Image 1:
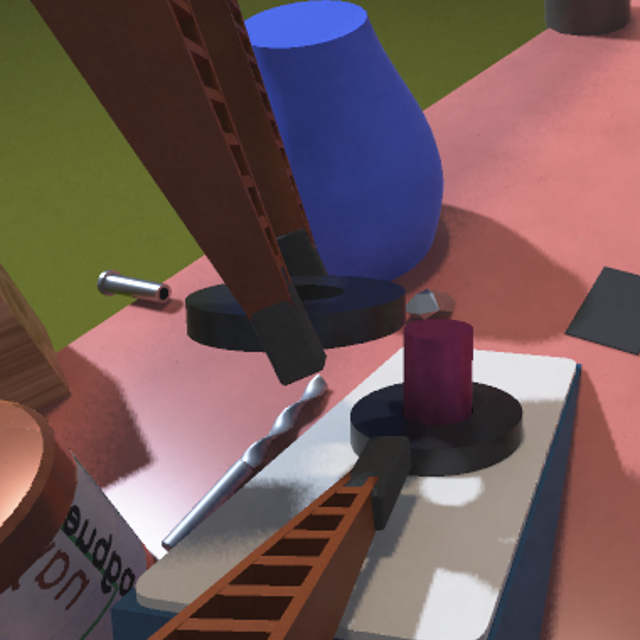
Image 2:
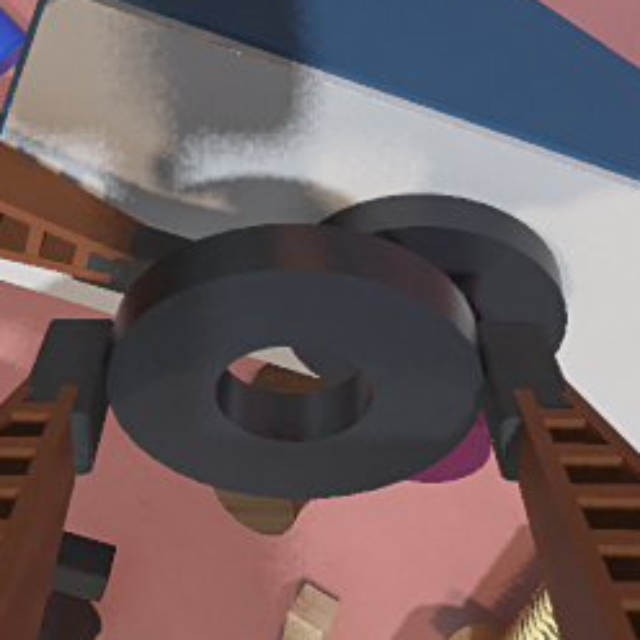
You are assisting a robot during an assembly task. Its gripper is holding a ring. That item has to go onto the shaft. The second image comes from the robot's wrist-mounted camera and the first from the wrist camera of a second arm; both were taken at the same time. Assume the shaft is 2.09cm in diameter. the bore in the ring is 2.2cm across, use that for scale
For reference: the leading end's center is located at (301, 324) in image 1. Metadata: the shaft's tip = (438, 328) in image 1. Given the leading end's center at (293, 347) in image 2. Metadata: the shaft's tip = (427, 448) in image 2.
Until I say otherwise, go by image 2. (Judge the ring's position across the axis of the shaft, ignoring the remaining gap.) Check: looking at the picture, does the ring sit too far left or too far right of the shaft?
Too far left
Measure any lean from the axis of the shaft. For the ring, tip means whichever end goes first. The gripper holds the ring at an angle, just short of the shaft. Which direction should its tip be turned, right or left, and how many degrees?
Right, 3 degrees
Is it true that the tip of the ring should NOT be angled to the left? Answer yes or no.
yes
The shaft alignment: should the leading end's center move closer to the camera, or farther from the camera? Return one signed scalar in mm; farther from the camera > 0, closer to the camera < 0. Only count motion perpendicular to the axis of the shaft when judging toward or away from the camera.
37.6
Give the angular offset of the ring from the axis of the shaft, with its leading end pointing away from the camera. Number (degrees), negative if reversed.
0
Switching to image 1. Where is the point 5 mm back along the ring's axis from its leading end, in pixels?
(300, 305)
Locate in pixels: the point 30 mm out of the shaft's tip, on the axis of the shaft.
(439, 229)
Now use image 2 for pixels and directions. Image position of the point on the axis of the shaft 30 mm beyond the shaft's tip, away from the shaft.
(436, 627)
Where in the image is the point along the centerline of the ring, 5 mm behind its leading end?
(293, 376)
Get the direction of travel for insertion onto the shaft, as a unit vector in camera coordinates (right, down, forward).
[0.10, -0.61, 0.78]
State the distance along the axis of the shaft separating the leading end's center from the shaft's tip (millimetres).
8.9 mm
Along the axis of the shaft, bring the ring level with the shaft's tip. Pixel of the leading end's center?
(295, 299)
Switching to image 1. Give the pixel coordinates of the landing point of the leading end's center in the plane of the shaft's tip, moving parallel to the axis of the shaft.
(302, 357)
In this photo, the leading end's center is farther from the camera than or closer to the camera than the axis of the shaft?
closer
